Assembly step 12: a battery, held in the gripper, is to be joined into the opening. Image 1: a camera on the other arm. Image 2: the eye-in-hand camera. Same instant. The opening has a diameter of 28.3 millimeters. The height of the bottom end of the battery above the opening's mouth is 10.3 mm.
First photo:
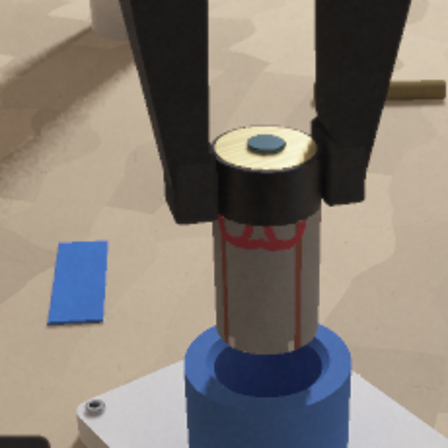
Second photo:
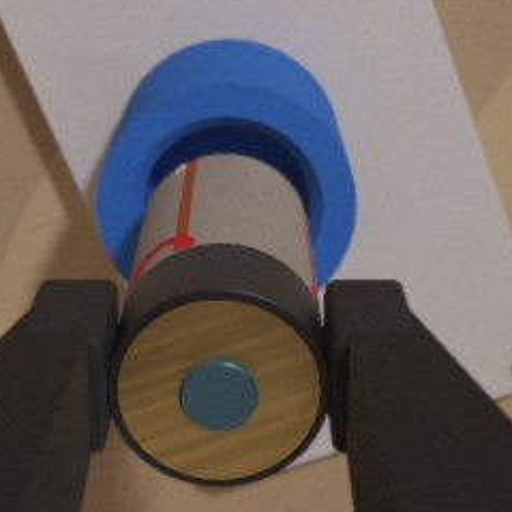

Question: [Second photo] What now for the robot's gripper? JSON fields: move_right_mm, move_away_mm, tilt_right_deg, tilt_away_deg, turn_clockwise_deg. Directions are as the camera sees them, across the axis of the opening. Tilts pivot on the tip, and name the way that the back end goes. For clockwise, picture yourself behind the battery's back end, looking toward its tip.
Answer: {"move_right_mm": 0.1, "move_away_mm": 0.1, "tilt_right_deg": 0, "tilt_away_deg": 0, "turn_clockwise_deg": 0}
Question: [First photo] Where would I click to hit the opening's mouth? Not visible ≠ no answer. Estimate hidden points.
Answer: (268, 359)
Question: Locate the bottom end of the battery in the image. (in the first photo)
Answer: (267, 326)
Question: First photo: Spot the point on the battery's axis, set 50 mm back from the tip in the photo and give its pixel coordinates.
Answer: (266, 146)
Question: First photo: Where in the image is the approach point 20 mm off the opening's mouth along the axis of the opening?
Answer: (267, 294)
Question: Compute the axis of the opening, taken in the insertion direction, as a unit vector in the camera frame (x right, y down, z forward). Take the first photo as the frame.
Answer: [-0.05, 0.84, 0.54]
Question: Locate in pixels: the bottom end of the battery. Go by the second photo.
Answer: (225, 231)
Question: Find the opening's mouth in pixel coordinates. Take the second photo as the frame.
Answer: (226, 209)
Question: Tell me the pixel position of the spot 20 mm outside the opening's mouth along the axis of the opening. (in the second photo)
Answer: (224, 255)
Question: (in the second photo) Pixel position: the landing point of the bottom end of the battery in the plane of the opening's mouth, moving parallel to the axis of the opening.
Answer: (226, 208)
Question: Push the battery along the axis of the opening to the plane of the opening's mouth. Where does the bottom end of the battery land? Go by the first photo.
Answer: (267, 359)
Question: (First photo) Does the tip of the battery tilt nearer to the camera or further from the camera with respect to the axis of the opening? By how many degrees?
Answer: 0°
